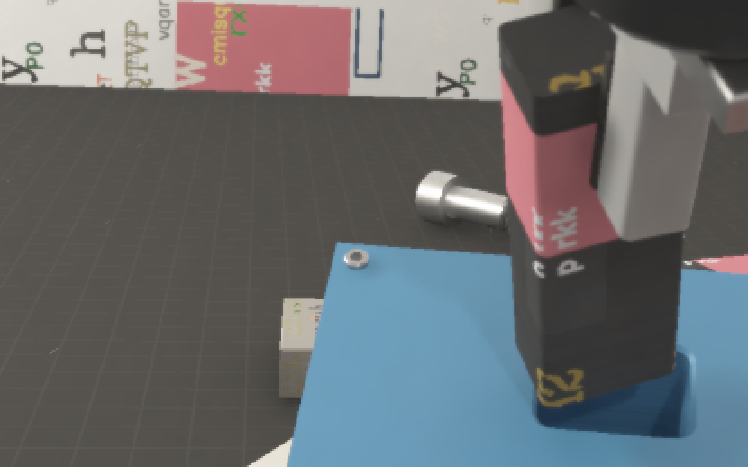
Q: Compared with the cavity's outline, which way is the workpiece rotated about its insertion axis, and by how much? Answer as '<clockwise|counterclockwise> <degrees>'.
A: counterclockwise 23
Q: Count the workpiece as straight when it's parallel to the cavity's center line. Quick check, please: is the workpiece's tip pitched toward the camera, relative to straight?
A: No
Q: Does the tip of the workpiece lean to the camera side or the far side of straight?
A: It leans to the far side, by 2°.
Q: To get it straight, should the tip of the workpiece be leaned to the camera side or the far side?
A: Lean it 2° to the camera side.
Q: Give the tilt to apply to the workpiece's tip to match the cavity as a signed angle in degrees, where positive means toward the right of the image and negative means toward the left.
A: -4°
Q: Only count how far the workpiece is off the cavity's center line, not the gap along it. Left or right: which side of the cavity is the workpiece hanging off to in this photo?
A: left
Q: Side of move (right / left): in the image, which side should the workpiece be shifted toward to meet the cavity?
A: Right
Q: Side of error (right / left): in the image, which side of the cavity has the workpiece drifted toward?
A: Left
